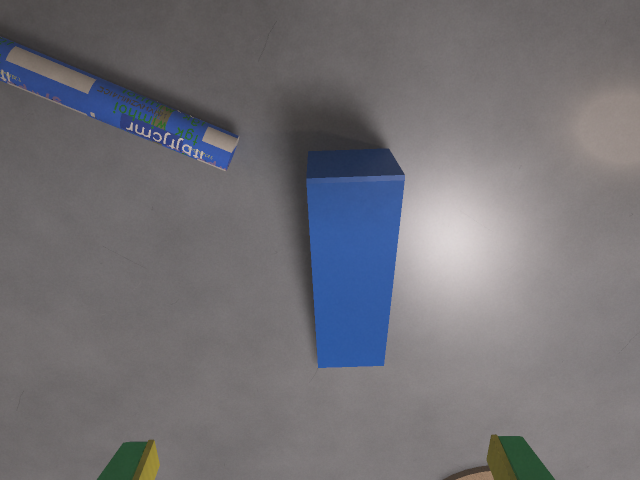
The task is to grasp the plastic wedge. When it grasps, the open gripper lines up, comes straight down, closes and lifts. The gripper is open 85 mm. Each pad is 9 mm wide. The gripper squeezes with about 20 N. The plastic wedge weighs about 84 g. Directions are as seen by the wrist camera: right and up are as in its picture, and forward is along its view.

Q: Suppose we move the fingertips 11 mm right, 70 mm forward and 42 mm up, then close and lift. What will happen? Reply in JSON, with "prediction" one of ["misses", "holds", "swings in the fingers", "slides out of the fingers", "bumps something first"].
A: {"prediction": "misses"}

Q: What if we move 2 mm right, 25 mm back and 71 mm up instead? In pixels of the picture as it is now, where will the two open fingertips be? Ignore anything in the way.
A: (126, 156) and (543, 150)

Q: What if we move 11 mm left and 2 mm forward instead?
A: (116, 448) and (442, 443)

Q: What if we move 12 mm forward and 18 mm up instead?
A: (172, 368) and (472, 363)

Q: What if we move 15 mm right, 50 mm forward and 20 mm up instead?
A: (245, 333) and (478, 330)
